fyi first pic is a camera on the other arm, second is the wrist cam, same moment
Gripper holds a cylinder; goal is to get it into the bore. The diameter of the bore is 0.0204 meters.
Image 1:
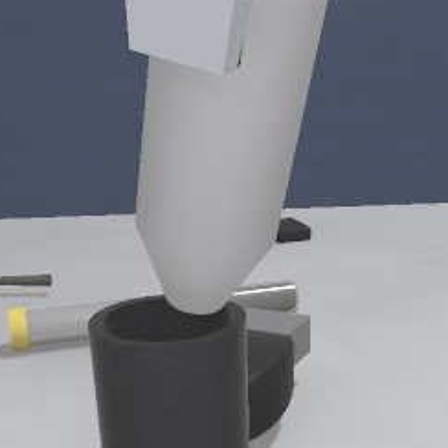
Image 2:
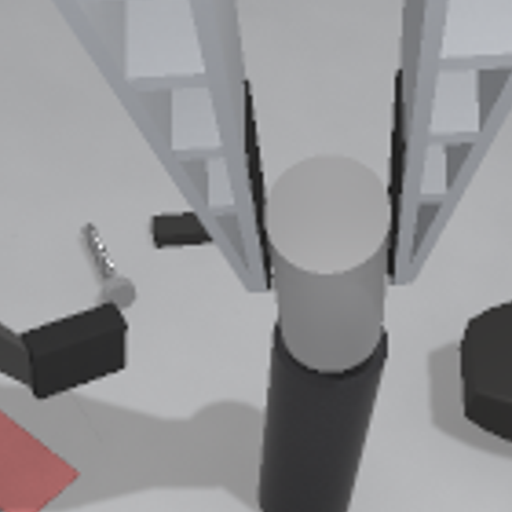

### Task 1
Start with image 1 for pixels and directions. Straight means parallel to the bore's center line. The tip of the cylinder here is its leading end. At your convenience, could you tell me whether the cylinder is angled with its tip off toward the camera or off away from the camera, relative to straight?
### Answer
Away
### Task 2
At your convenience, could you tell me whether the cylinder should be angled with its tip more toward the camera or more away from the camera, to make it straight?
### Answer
Toward
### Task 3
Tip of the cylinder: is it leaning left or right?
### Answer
Left.
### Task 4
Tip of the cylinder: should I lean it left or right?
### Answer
Right.
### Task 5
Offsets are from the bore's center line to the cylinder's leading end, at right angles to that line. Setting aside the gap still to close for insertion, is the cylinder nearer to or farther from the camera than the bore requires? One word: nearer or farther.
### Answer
nearer
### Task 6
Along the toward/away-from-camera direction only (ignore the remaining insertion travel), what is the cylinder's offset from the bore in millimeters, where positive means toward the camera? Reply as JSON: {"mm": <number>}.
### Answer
{"mm": 3.0}
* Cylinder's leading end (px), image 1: [195, 297]
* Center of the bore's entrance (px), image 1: [166, 318]
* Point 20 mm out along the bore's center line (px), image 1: [158, 187]
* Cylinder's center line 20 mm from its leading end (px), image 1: [214, 170]
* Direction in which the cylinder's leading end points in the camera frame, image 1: [-0.11, 0.79, 0.60]
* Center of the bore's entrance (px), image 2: [330, 340]
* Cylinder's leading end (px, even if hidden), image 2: [332, 348]
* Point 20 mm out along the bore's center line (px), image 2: [342, 270]
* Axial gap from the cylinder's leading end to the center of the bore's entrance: 4.0 mm
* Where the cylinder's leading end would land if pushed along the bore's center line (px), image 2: [330, 361]
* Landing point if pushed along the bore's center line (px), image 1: [196, 322]
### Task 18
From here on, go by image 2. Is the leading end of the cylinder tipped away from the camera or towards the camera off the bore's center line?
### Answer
Away
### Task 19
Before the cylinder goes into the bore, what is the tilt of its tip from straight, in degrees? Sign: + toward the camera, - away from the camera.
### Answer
-16.8°
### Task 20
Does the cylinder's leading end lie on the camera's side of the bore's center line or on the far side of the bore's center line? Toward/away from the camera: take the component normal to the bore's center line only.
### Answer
Camera's side
